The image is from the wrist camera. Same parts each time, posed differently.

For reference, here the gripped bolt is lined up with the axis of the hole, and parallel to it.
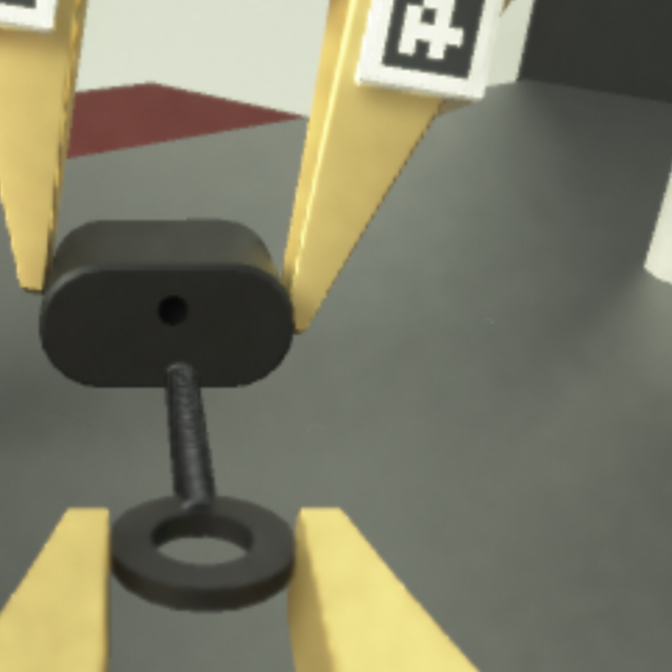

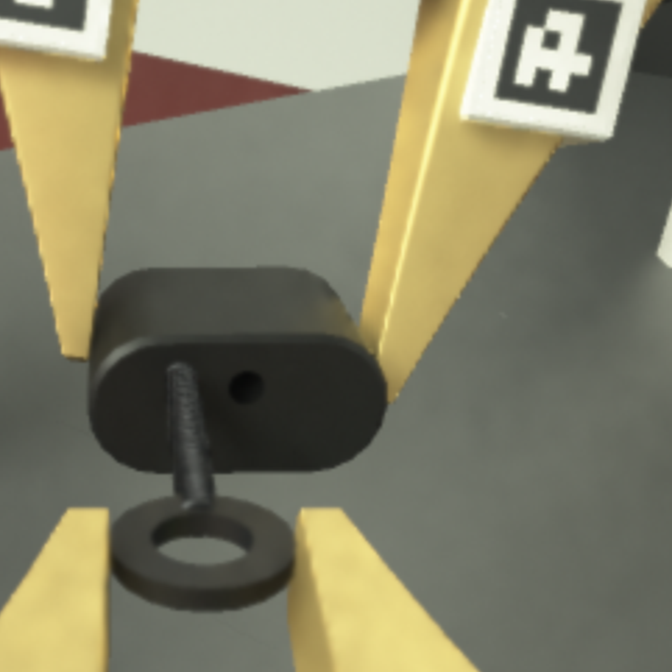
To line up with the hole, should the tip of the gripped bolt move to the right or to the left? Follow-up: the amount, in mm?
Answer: right, 7 mm
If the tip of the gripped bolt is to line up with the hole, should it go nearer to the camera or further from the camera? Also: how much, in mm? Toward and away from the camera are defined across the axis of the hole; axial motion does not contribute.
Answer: further, 3 mm
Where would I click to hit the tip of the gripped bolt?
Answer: (181, 377)
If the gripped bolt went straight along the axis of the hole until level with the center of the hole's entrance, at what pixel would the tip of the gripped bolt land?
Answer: (181, 376)

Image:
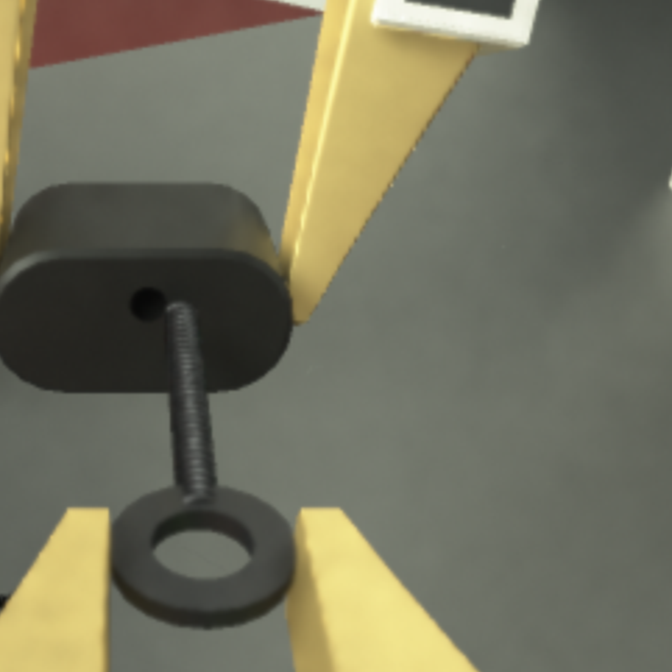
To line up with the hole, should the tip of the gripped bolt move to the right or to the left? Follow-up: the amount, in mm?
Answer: left, 4 mm
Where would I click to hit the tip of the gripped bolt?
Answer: (181, 316)
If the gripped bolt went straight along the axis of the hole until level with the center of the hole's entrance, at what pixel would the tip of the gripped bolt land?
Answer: (179, 303)

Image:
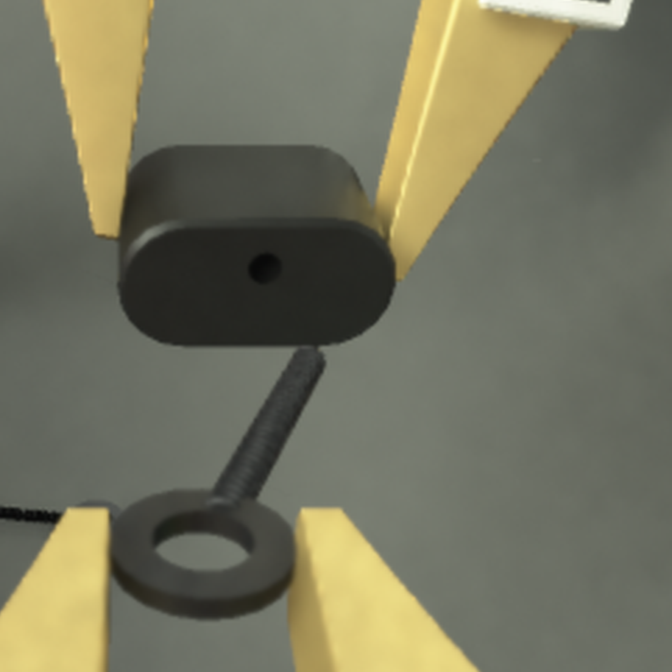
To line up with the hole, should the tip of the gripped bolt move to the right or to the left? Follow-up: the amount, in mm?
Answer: left, 2 mm
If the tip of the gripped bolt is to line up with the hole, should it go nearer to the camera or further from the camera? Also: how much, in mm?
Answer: nearer, 2 mm
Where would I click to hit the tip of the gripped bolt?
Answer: (309, 360)
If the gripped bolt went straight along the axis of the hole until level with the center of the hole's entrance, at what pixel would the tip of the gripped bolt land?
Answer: (288, 279)

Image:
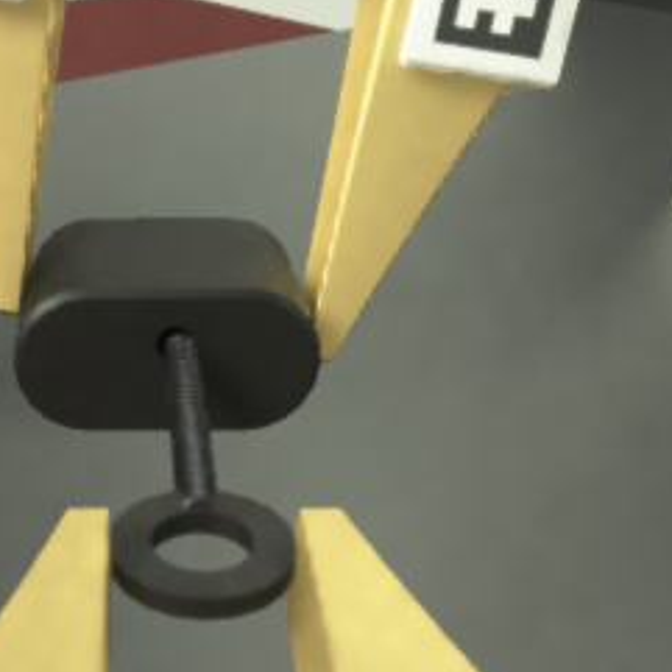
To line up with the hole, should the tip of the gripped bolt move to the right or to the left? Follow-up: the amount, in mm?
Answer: left, 1 mm
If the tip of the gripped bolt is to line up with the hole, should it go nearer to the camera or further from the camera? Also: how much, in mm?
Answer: nearer, 1 mm
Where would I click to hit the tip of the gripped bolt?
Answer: (182, 349)
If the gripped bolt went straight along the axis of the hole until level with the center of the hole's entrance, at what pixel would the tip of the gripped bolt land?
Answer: (181, 348)

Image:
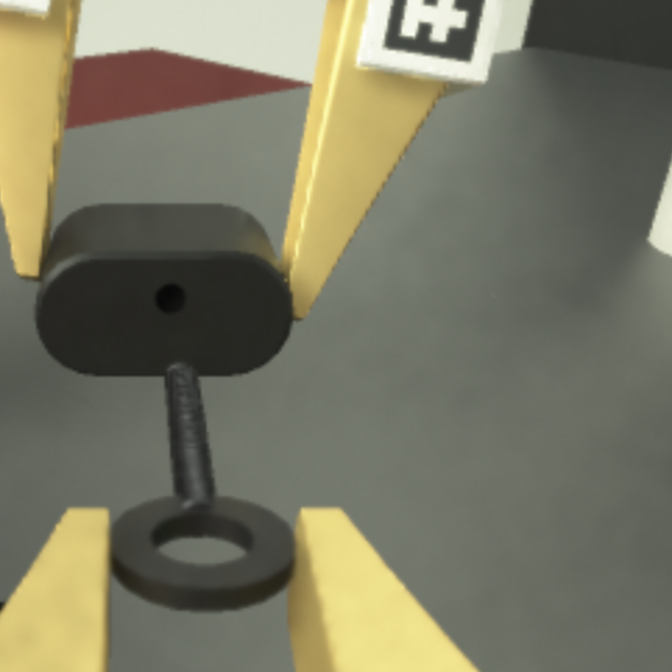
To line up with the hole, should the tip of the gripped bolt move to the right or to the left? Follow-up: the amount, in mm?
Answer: 0 mm
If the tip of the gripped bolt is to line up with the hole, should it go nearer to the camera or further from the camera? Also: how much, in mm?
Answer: nearer, 1 mm
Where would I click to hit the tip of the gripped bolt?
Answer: (181, 377)
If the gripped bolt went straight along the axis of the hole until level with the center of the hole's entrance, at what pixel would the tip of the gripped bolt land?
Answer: (173, 307)
